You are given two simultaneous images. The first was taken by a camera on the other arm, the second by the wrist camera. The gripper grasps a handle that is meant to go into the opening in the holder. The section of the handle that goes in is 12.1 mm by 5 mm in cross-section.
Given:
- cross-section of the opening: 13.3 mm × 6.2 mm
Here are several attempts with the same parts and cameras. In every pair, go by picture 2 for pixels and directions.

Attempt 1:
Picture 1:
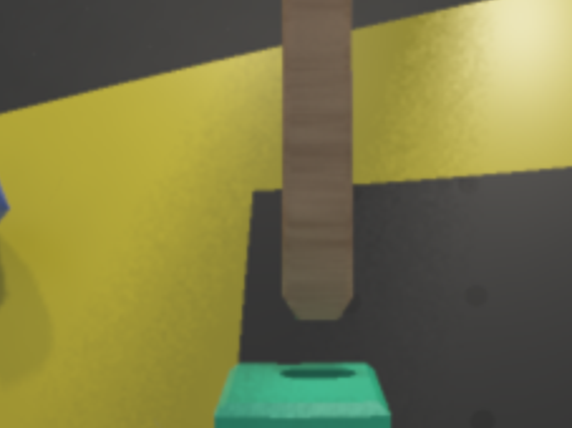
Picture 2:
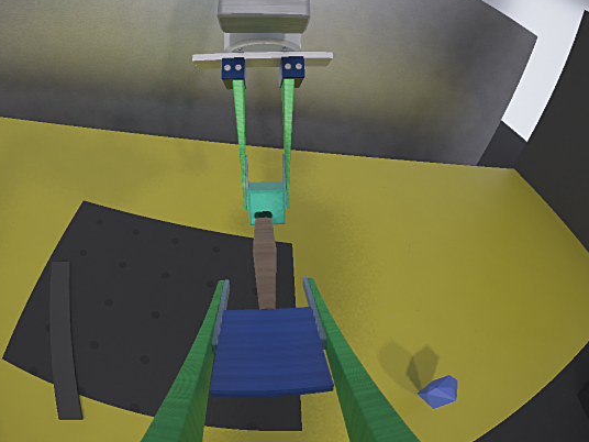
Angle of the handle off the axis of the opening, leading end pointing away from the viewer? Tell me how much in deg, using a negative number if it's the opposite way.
0
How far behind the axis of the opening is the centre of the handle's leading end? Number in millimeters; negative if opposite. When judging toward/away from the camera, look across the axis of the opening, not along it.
0.0

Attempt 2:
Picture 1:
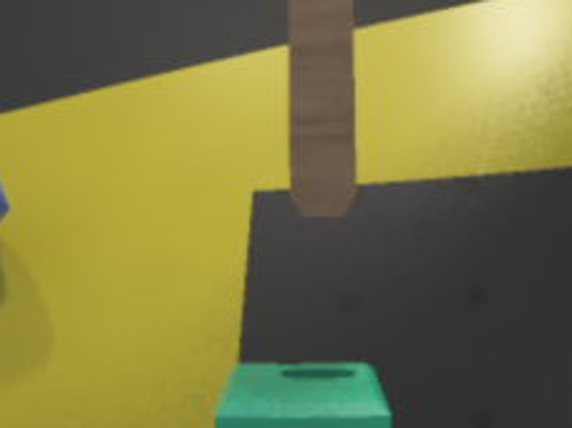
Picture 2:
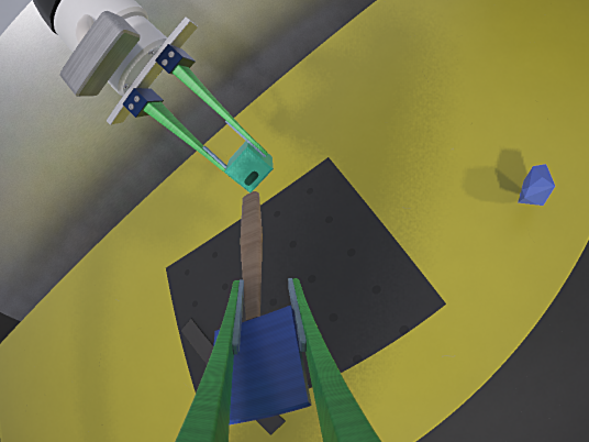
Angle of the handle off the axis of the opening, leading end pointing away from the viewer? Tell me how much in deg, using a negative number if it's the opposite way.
-1
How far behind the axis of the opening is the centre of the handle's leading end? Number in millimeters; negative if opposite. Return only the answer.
1.8

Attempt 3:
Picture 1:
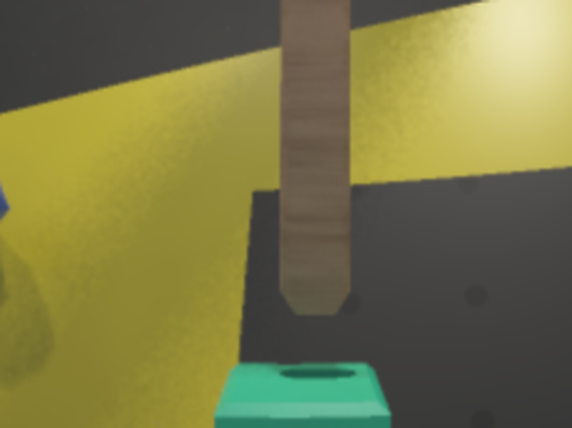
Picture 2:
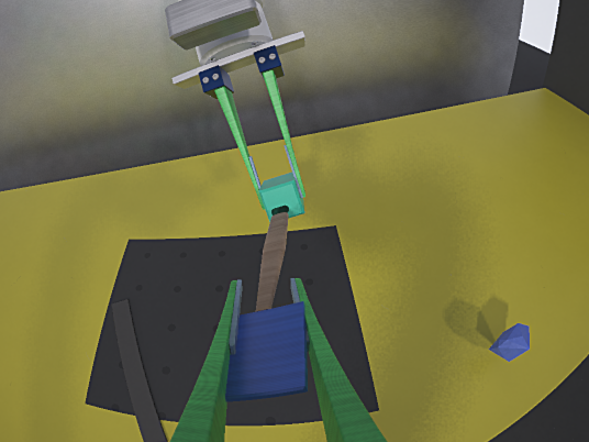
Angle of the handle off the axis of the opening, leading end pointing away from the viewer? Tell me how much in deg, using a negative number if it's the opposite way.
0
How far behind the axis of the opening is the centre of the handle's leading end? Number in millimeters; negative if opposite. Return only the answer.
-0.2

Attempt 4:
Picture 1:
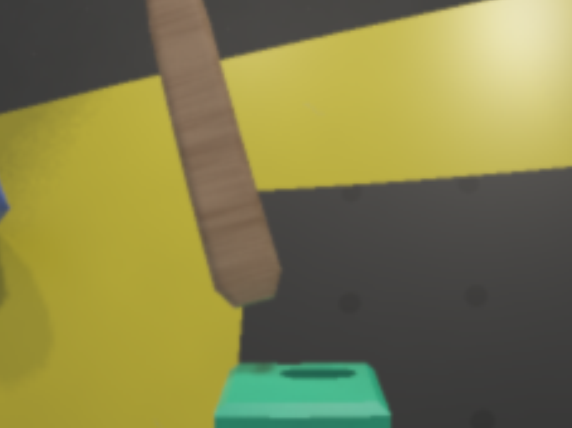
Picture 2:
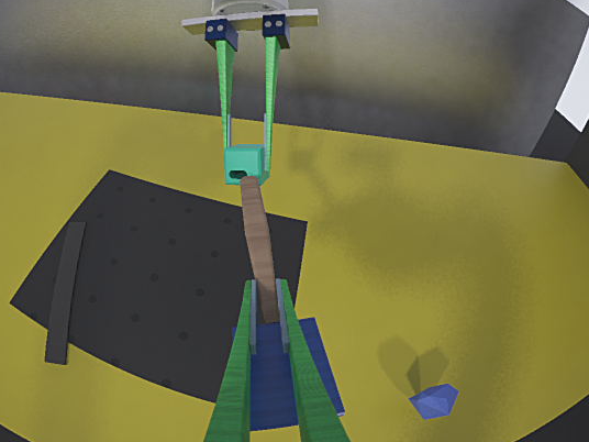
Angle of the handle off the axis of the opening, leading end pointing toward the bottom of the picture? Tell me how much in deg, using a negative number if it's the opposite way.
-17
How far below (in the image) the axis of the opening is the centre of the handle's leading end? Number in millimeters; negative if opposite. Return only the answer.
-0.5

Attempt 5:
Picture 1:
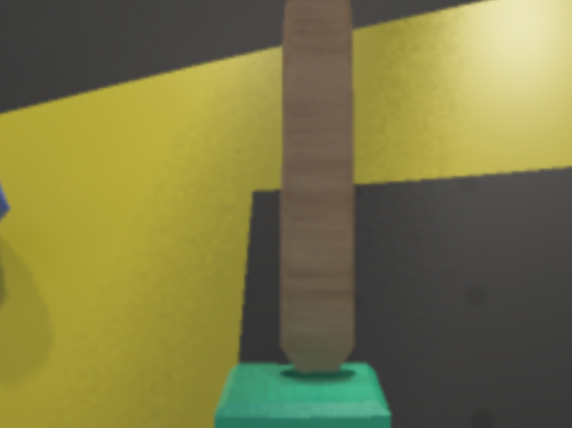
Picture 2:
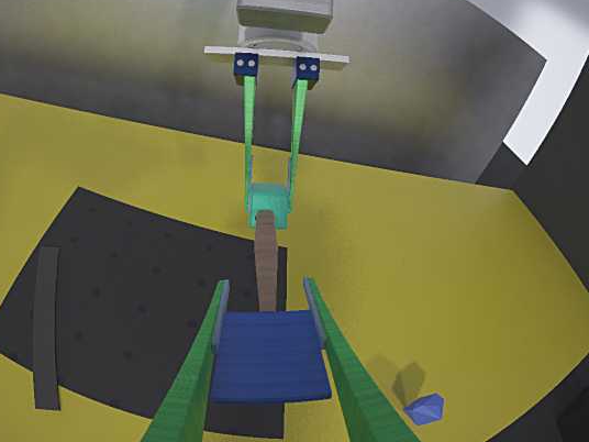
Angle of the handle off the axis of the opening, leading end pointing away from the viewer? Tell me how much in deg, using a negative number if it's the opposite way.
-3
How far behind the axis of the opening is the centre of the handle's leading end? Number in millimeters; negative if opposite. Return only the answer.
-4.7
